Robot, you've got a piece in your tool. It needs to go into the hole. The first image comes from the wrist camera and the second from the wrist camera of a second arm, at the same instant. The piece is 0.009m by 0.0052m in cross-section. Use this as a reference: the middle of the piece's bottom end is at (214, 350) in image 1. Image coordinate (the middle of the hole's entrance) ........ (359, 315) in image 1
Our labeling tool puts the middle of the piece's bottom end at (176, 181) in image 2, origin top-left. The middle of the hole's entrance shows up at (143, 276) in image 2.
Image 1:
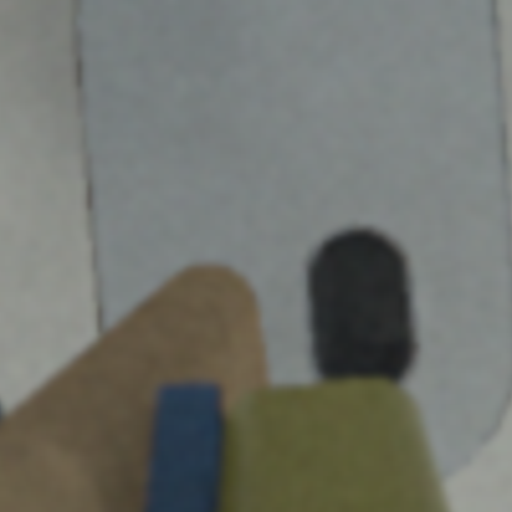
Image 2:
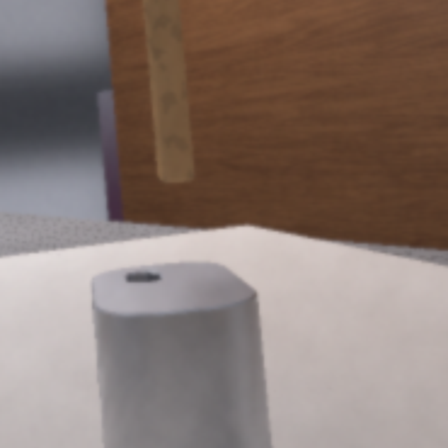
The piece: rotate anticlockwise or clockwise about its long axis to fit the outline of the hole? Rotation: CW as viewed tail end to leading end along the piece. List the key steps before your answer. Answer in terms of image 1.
Across its leading end, its midline runs from (203, 275) to (226, 424)
Matched to the hole, that would run from (208, 275) to (220, 425)
So it's rolled about 4° anticlockwise
Answer: clockwise

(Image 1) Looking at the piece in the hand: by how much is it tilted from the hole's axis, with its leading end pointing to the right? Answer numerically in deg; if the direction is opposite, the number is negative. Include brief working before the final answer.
Leading end at (214, 350)
50 mm back along its center line: (110, 477)
If it were straight, that would be at (110, 477)
The difference has a component of 0.0 px to the left
At about 27.35 px/mm, that's 0.0 / 27.35 = 0.0 mm
Its tail end leans asin(0.0 / 50) = 0° that way
Answer: 0
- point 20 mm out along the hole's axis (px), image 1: (344, 349)
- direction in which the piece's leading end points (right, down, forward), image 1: [0.00, -0.08, 1.00]
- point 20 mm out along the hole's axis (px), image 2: (133, 153)
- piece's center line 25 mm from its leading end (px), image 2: (163, 29)
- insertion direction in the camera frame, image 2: [0.08, 1.00, -0.05]
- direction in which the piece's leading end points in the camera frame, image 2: [0.08, 1.00, -0.05]
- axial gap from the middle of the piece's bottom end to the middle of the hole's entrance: 14.8 mm
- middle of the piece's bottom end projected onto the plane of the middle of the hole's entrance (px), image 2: (184, 272)
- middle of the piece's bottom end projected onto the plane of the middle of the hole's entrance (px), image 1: (235, 324)
